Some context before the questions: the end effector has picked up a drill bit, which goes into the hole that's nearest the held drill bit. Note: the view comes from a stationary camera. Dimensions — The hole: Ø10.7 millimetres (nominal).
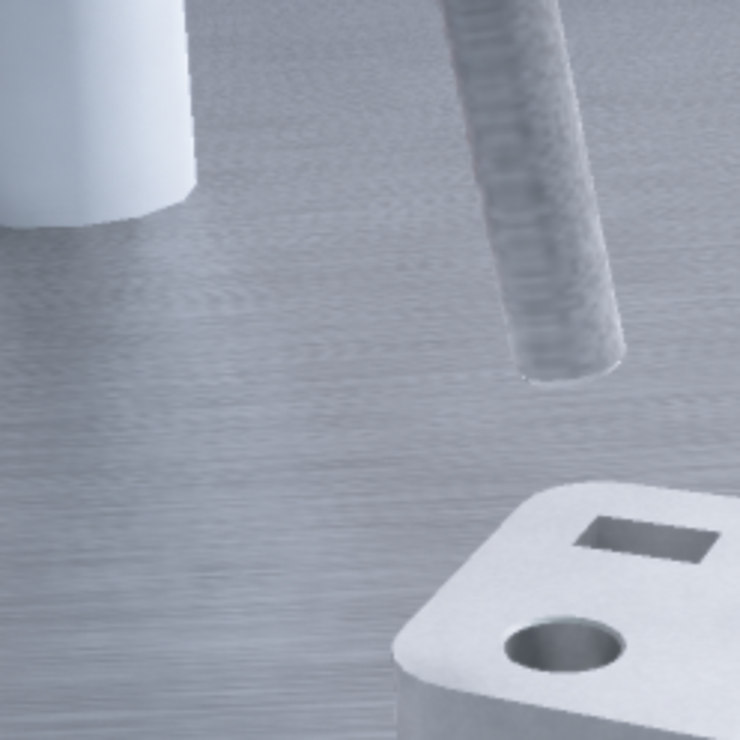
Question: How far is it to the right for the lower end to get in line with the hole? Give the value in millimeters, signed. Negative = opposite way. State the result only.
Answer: -2
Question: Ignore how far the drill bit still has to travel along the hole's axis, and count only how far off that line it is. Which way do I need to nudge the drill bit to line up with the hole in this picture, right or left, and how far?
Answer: Left, 2 mm
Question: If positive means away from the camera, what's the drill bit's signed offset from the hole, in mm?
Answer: +5 mm
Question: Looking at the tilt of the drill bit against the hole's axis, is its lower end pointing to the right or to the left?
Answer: right
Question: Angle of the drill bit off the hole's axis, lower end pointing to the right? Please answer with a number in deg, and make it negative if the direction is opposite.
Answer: +9
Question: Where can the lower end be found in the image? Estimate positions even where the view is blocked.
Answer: x=571, y=370
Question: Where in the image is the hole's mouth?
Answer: x=561, y=643
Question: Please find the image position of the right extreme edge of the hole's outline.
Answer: x=621, y=644
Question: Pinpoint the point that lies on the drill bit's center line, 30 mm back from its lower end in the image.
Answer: x=508, y=57
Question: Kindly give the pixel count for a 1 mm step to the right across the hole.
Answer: 11.0
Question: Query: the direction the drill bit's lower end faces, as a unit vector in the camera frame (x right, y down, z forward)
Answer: [0.25, 0.94, 0.25]
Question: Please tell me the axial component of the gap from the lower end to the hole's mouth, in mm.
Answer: 25 mm
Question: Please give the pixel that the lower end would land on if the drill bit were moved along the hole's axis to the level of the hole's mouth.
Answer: x=578, y=620
